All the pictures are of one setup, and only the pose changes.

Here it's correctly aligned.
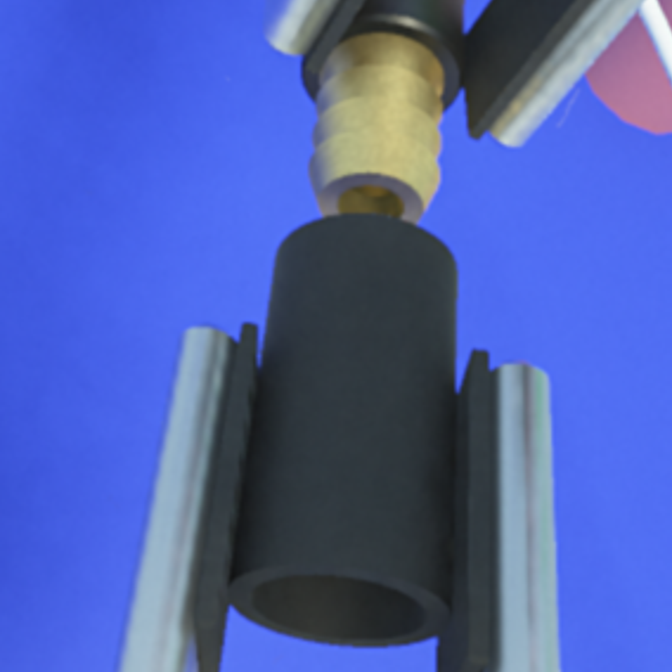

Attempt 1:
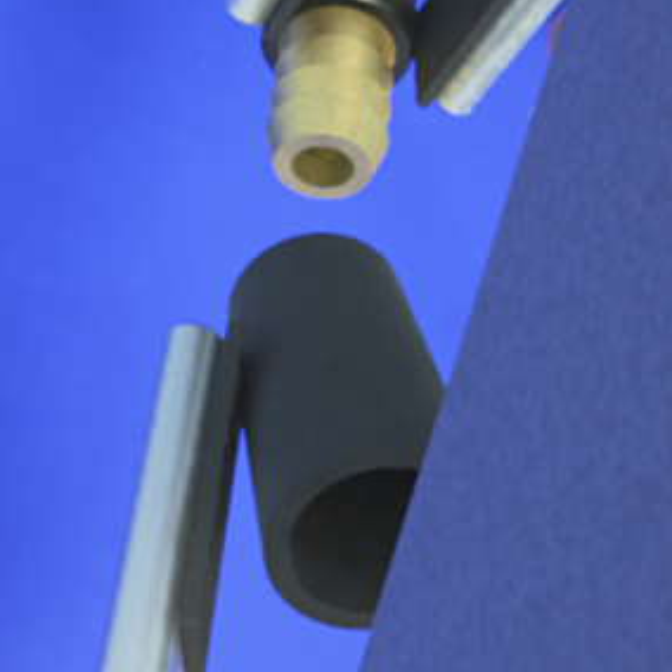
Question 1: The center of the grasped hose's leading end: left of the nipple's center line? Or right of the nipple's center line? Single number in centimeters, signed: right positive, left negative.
0.11
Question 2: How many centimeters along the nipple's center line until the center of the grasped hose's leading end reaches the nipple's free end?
2.01 cm

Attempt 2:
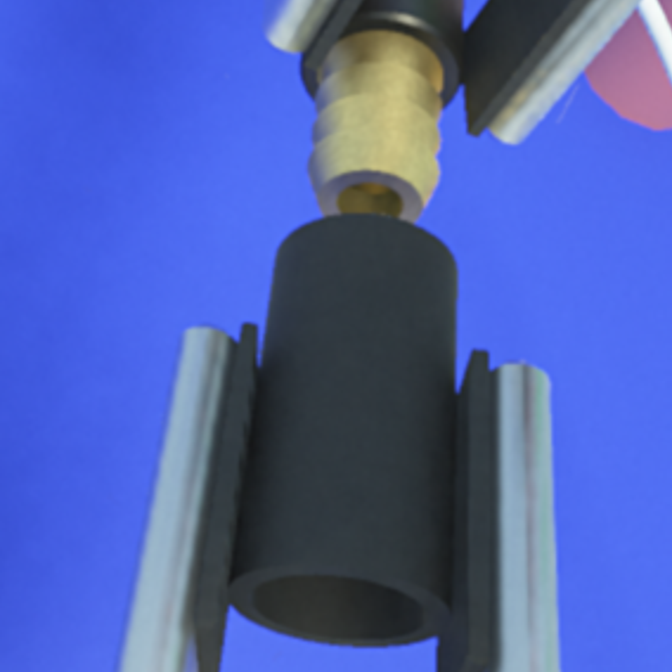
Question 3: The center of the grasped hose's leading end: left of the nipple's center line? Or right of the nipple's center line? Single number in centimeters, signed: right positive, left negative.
0.01
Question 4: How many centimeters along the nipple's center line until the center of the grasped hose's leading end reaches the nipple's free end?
0.94 cm

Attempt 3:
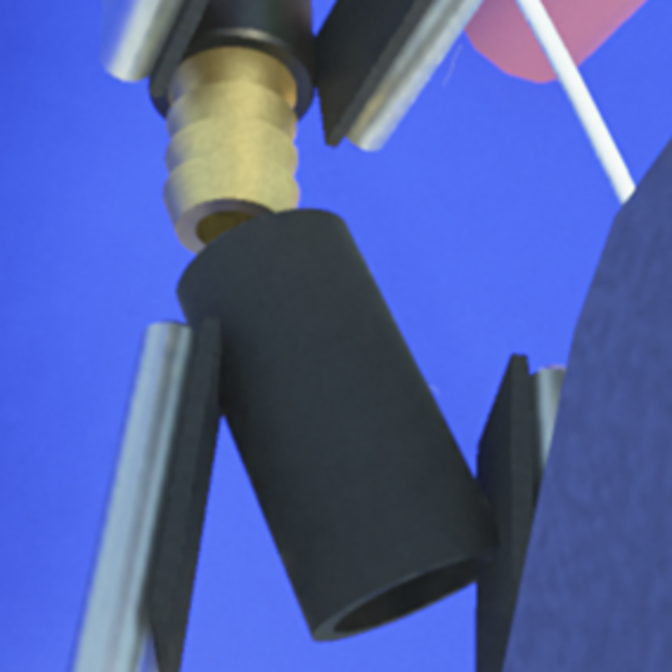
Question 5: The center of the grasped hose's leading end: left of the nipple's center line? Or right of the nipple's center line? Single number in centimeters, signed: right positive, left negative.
0.37
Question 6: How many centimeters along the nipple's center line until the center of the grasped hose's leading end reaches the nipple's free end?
0.42 cm

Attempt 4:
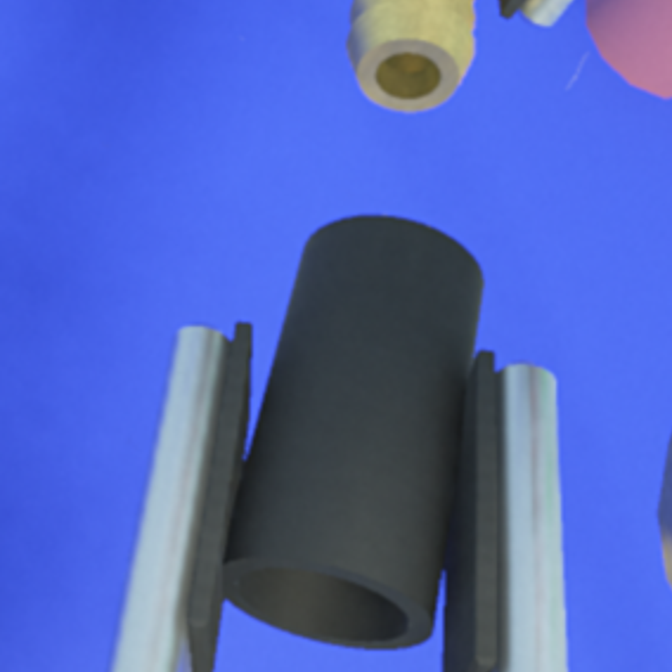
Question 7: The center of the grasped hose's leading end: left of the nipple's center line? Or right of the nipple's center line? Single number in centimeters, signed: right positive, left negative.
-0.05
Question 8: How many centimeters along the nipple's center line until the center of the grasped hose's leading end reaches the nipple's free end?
2.57 cm

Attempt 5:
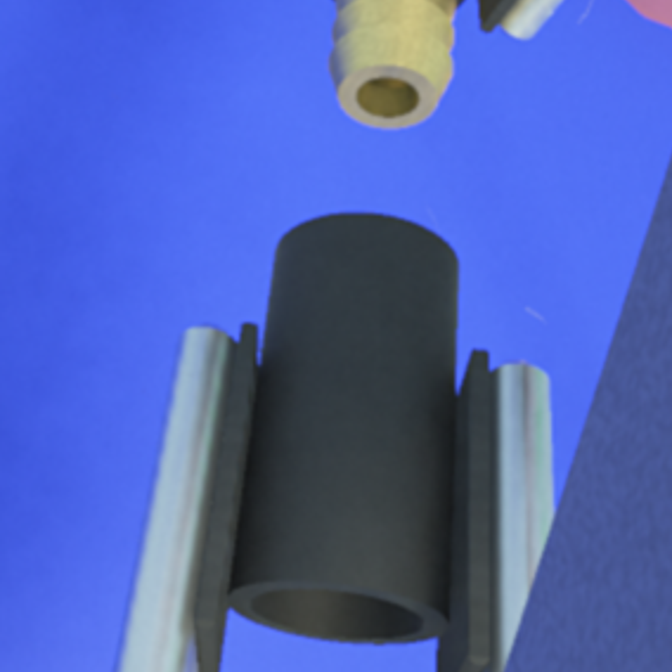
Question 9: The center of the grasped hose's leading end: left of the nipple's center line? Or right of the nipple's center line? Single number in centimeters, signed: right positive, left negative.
-0.09
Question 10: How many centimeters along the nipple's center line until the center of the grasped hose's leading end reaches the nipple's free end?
2.56 cm
